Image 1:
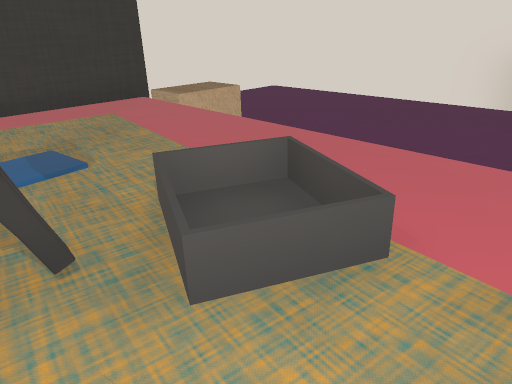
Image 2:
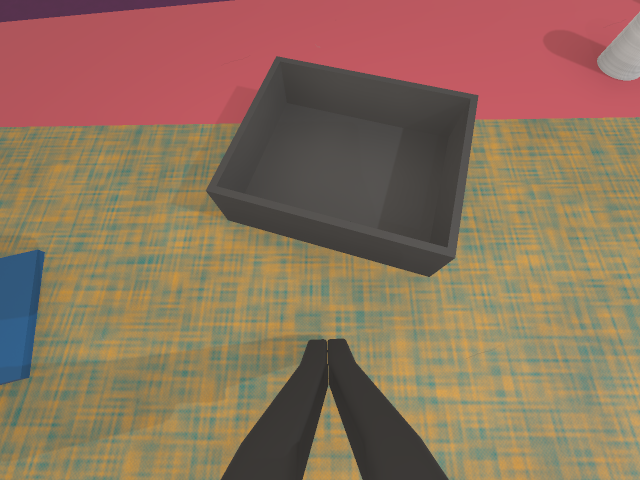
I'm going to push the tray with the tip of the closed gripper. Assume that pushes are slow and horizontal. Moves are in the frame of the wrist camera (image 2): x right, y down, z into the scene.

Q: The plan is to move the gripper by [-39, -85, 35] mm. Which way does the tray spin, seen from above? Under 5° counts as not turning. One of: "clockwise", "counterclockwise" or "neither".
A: clockwise

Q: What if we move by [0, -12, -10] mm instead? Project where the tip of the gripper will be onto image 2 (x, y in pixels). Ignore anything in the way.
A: [328, 333]

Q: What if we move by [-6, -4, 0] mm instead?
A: [314, 342]
